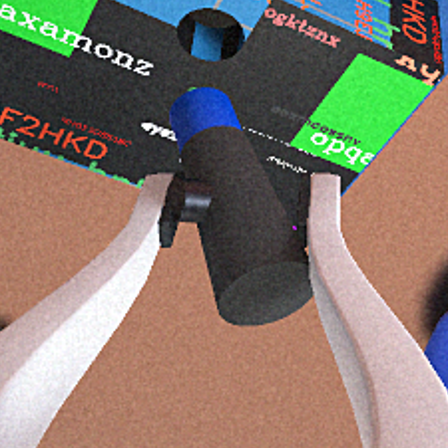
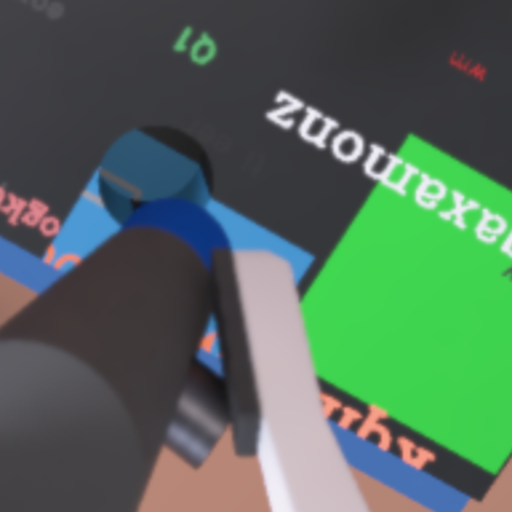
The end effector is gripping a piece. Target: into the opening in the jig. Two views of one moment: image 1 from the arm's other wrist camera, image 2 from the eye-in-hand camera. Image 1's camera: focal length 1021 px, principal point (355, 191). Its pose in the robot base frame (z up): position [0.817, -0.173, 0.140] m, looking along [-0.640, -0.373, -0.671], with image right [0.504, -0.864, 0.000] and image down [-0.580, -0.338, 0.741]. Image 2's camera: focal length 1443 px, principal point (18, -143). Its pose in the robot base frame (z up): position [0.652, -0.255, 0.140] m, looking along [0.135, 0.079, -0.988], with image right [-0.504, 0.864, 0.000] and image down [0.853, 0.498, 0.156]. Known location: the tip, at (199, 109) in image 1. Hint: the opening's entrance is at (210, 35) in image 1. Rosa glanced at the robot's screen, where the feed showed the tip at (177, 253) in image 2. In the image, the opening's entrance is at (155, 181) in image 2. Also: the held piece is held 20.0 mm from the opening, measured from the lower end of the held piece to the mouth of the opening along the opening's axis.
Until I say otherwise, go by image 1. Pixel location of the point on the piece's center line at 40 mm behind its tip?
(266, 287)
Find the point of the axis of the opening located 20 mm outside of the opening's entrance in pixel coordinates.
(199, 107)
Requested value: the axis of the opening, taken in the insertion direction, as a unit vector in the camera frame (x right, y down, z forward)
[0.00, -0.74, 0.67]
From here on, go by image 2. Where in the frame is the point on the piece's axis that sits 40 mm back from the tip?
(39, 445)
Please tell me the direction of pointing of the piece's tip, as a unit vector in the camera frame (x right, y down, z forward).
[0.35, -0.08, 0.93]
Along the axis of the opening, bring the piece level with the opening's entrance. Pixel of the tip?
(157, 175)
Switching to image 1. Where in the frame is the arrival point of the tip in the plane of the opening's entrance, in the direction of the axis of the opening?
(210, 37)
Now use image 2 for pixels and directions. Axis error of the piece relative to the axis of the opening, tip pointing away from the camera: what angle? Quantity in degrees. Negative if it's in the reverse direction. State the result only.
9
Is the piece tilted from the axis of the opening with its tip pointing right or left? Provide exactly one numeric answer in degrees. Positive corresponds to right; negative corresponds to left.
19
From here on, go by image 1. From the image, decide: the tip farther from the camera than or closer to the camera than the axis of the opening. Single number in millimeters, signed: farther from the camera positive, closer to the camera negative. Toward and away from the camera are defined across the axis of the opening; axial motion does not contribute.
0.7
